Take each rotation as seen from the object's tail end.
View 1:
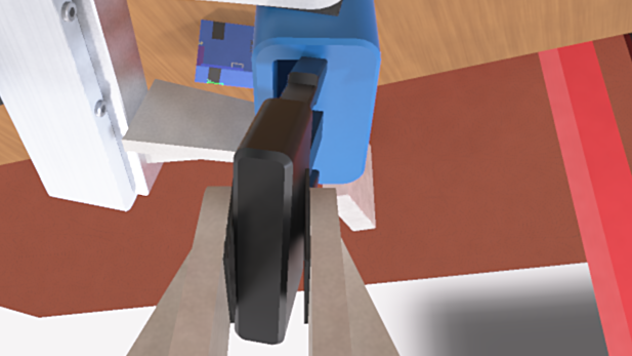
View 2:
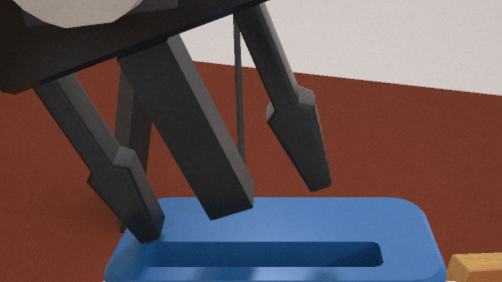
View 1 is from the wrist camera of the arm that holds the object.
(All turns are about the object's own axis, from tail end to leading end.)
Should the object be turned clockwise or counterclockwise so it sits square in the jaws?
Counterclockwise
